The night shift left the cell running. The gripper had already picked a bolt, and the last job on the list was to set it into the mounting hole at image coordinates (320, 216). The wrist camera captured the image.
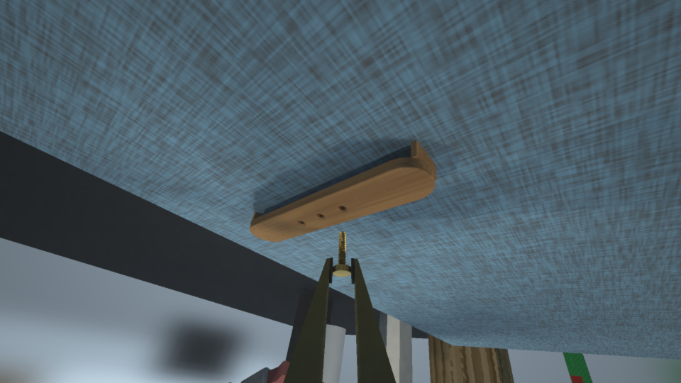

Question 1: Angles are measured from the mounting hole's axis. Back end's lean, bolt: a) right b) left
a
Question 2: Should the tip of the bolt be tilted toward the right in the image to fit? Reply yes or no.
yes
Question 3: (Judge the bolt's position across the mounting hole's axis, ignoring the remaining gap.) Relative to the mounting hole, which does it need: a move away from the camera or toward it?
toward
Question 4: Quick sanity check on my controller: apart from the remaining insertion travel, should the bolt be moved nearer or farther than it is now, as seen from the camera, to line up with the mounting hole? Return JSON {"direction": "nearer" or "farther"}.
{"direction": "nearer"}
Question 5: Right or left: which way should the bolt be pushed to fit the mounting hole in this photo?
It should be pushed to the left.
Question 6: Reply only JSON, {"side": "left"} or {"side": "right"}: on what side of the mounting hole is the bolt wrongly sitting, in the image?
{"side": "right"}
